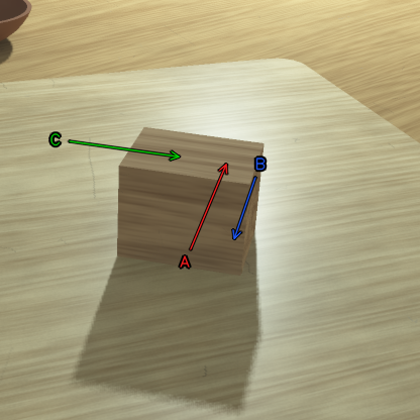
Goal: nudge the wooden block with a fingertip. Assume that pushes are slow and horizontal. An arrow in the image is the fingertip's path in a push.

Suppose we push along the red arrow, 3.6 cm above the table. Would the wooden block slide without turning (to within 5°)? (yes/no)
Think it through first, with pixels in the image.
The push goes from (190, 249) to (226, 164).
In the image, it goes mostly up.
The center of mass is at (191, 199). Projected to the push's height, it's at (193, 168).
The push's line passes right of the center of mass.
Pushing up, right of the center of mass, turns it counterclockwise.
Answer: no
